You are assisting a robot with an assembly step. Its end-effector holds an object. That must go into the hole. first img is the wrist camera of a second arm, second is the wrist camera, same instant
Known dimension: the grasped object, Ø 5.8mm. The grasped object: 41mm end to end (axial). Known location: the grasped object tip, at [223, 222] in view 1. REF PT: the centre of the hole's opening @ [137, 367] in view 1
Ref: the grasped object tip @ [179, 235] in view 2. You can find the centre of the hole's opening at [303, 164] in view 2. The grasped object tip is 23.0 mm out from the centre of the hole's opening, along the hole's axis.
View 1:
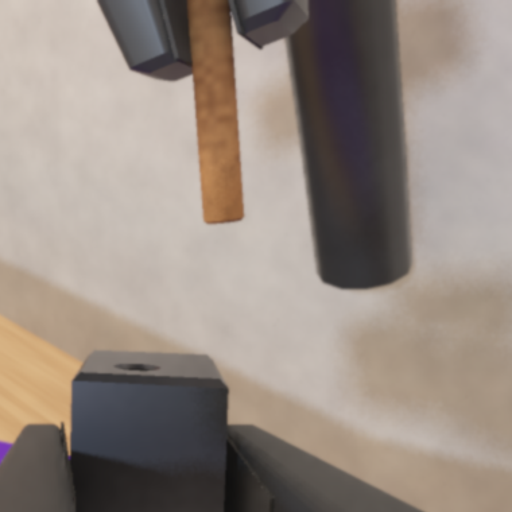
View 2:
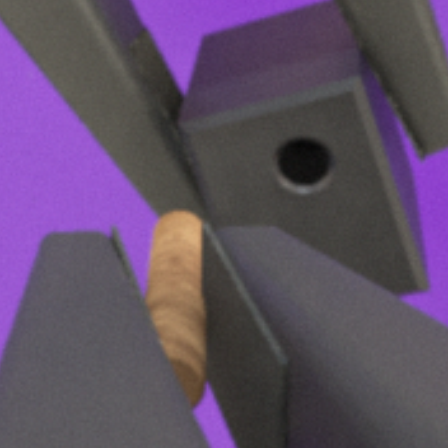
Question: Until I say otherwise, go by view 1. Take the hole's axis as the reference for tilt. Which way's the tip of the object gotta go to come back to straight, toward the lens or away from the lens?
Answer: Toward

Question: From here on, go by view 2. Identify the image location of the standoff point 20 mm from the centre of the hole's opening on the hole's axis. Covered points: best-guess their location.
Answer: [300, 233]

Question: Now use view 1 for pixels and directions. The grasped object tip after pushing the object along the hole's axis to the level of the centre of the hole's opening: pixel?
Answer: [217, 374]

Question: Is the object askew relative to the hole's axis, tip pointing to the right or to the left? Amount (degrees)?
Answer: right, 7 degrees

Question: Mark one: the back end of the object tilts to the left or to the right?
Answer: left

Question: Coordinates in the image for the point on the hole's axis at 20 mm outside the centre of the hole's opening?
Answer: [141, 241]

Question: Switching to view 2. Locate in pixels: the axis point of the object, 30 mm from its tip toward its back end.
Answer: [173, 335]

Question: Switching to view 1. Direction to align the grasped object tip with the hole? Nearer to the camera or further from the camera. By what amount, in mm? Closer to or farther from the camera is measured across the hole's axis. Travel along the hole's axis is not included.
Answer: further, 4 mm

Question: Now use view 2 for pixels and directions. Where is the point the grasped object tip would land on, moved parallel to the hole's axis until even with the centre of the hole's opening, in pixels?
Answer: [197, 157]

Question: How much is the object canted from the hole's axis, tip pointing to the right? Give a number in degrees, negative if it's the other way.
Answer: -3

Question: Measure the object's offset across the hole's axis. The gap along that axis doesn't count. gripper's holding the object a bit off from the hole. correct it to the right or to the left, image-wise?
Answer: to the right
